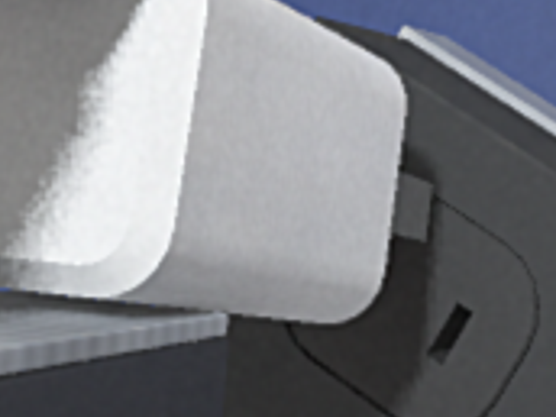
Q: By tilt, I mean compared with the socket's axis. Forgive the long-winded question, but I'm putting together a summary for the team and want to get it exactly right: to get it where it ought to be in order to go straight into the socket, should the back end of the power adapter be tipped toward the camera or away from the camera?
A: Away
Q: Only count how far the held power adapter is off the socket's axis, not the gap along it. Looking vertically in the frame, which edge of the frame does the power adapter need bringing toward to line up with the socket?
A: The bottom edge
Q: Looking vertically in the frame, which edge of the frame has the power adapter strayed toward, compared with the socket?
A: The top edge
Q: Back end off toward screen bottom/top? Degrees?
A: Toward screen top, 8°
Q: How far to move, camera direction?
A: 2.8 mm toward the camera.
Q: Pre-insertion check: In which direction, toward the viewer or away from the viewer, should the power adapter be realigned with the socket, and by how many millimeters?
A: Toward the viewer, 2.8 mm
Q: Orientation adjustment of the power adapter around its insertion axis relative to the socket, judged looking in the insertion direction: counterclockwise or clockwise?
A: clockwise
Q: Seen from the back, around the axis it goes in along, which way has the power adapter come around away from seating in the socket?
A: Counterclockwise
